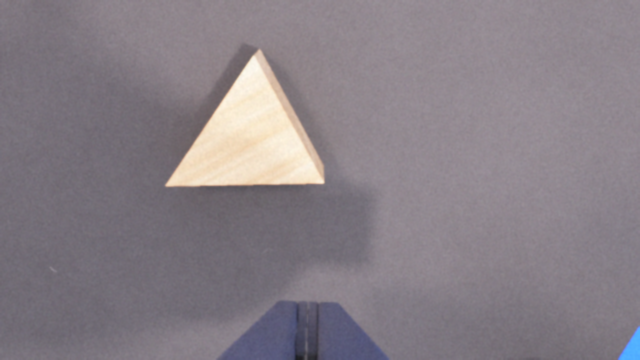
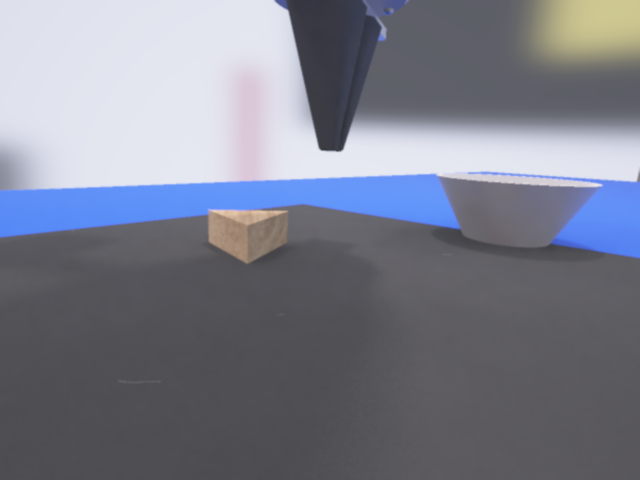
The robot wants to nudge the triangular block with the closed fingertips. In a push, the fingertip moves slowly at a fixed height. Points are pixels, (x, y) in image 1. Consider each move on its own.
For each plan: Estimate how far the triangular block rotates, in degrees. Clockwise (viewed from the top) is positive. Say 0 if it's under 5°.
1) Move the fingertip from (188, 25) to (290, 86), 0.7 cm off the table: 45
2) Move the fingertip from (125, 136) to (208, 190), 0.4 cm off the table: -44
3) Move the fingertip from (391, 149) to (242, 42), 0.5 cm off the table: -22
